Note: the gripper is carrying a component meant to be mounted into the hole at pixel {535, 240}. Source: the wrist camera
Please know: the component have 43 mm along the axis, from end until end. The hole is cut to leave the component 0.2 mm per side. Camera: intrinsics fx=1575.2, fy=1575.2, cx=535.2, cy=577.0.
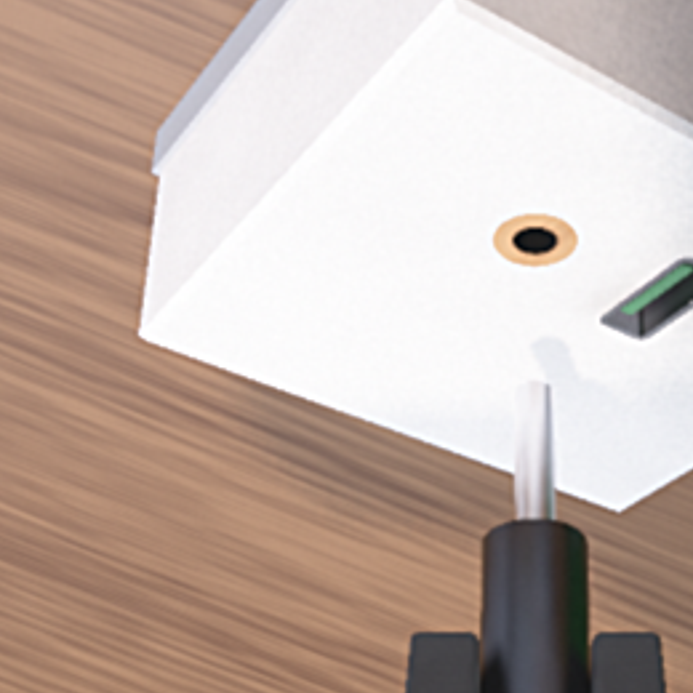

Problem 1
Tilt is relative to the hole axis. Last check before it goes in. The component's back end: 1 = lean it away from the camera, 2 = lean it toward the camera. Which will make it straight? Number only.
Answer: 1
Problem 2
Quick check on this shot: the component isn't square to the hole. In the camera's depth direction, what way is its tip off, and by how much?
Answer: Away from the camera, 2.8°
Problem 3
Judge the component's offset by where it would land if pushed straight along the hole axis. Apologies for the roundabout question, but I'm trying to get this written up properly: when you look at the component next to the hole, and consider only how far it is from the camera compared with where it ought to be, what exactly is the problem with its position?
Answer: It's too far from the camera
